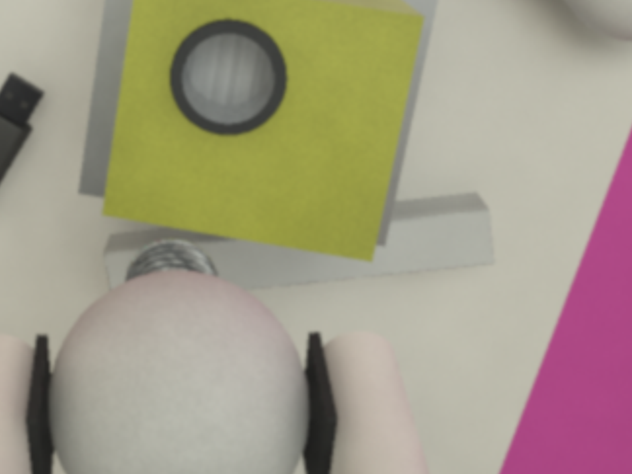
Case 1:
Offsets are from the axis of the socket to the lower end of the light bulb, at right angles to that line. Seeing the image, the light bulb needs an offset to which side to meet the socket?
The right
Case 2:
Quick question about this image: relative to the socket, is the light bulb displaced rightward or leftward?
It's displaced leftward.
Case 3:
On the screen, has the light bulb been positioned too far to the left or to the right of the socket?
It has been positioned too far to the left.
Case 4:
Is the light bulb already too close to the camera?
No
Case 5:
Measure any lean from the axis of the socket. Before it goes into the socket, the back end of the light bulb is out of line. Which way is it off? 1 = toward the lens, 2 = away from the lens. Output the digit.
2
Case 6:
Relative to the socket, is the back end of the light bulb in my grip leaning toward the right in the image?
Yes
